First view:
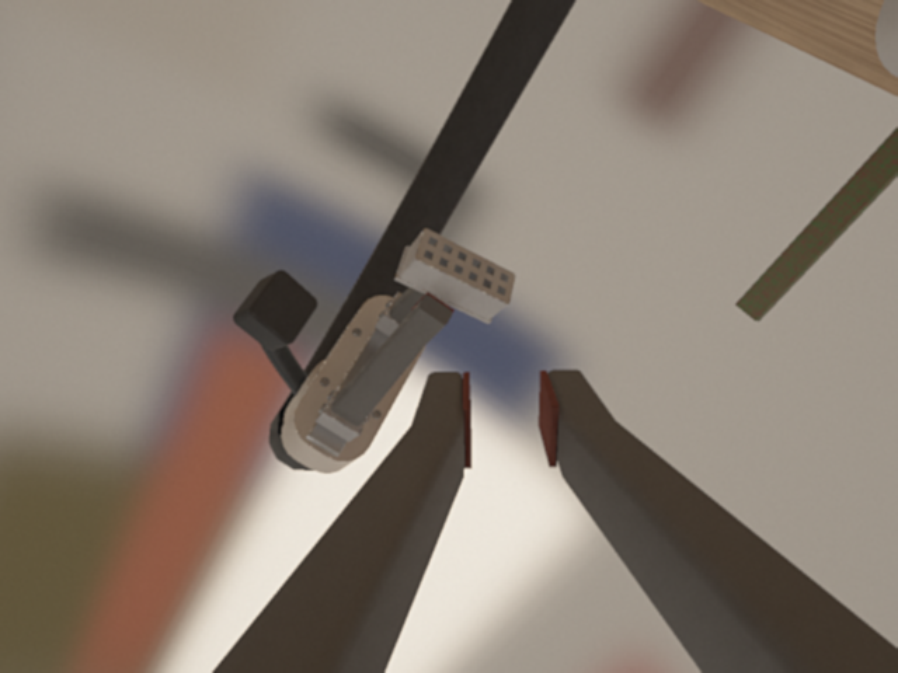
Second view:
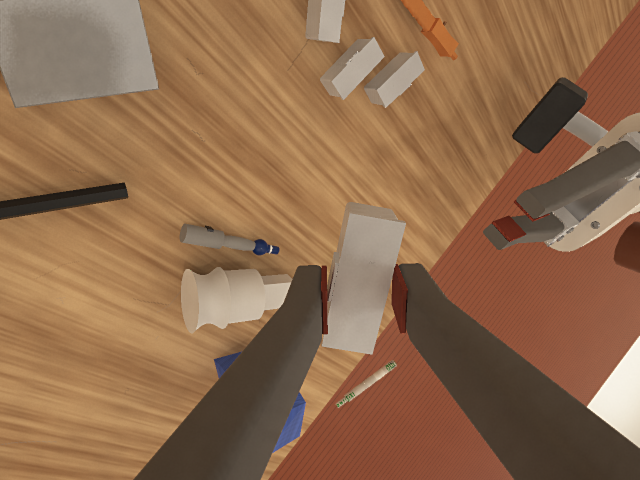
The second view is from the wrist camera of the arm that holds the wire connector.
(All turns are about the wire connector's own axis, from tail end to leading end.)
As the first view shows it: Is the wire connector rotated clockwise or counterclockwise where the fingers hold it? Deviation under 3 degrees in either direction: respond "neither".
counterclockwise

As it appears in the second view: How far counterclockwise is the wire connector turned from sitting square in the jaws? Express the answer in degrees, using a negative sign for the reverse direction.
-12

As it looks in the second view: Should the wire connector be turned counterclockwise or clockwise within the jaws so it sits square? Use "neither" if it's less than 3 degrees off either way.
counterclockwise

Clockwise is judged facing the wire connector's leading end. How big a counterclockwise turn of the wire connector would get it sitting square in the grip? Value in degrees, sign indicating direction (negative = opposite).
-12
